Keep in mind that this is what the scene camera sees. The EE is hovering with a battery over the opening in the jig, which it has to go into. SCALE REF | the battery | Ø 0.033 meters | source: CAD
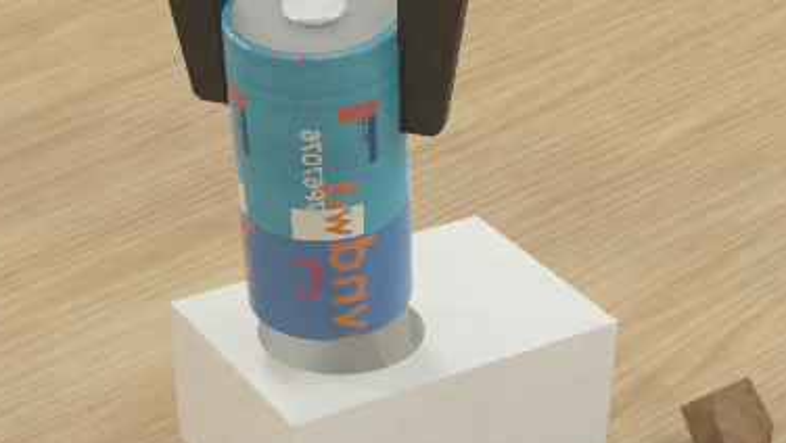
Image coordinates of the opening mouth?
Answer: [341, 329]
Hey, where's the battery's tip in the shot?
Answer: [330, 291]
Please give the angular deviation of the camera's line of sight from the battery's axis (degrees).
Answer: 53.6
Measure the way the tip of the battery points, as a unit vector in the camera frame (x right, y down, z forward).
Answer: [0.04, 0.71, 0.70]
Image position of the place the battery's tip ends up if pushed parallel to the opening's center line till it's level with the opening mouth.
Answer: [330, 343]
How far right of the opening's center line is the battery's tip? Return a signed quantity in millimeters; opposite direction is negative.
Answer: -2
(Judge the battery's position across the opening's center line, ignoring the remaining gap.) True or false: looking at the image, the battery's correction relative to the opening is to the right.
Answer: True
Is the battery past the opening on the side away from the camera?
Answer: No
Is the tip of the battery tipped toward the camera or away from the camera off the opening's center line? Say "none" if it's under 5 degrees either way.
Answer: away
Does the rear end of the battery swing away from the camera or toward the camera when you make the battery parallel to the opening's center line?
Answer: away
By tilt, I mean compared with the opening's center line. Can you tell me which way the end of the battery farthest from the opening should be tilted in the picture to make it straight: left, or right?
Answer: Right
